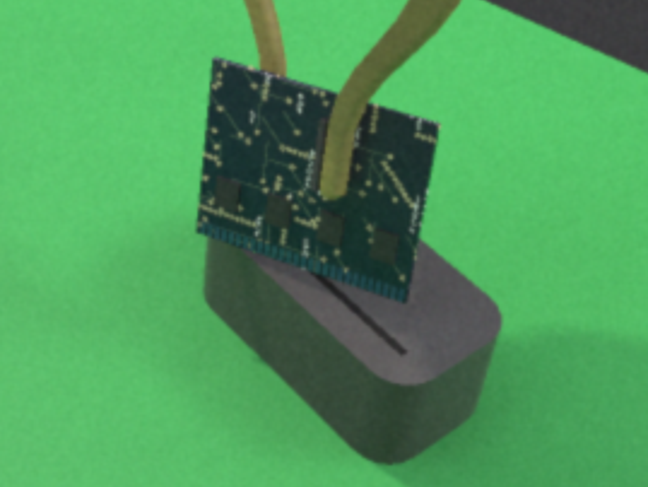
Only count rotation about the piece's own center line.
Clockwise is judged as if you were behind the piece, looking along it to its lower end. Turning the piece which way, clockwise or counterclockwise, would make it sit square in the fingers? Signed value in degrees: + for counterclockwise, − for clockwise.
-23
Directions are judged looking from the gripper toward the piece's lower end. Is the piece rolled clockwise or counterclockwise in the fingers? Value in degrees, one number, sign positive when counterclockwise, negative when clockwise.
+23
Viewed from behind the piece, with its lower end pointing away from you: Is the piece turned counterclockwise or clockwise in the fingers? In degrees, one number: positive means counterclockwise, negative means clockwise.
+23
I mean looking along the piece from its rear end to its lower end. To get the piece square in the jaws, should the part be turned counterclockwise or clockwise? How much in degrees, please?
23° clockwise
